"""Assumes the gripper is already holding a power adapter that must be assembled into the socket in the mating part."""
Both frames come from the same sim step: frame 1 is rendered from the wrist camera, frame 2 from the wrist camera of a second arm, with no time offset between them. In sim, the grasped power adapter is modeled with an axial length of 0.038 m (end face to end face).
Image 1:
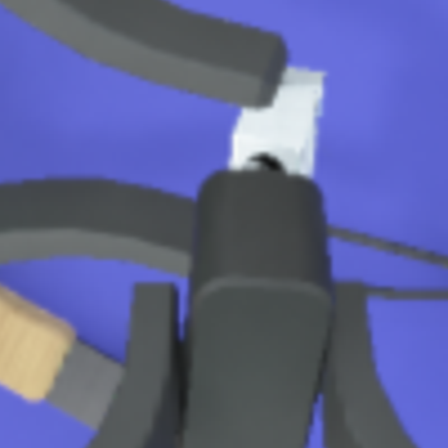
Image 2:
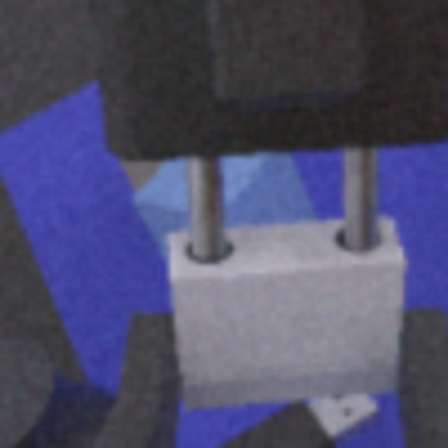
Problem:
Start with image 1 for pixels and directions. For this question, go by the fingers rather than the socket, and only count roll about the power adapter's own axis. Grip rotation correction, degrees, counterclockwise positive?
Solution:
+7°
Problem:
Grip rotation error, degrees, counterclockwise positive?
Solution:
-7°
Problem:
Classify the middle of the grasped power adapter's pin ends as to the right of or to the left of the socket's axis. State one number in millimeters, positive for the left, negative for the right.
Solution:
+2
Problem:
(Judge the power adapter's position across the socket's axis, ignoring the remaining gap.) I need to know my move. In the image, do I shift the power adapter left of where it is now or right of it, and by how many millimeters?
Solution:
Right of it, 2 mm
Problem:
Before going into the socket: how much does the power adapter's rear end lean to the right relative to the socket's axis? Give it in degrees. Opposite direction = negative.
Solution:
+11
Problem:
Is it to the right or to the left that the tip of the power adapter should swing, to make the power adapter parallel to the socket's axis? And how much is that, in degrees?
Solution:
Right, 11°
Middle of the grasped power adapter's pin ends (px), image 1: (246, 224)
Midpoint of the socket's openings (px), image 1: (259, 224)
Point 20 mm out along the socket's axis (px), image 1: (232, 309)
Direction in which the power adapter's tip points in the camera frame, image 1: [0.01, -0.63, 0.78]
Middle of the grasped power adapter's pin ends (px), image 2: (286, 249)
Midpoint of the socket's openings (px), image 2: (284, 244)
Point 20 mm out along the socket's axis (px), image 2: (281, 102)
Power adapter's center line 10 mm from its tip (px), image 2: (283, 173)
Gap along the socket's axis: 1 mm
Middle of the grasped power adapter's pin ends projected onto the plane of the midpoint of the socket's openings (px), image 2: (286, 253)
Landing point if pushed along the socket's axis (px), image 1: (247, 222)
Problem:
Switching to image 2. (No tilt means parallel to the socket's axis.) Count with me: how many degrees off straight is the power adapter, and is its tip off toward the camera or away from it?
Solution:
11 degrees, toward the camera.
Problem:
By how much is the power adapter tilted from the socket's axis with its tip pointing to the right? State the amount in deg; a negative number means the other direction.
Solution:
+1
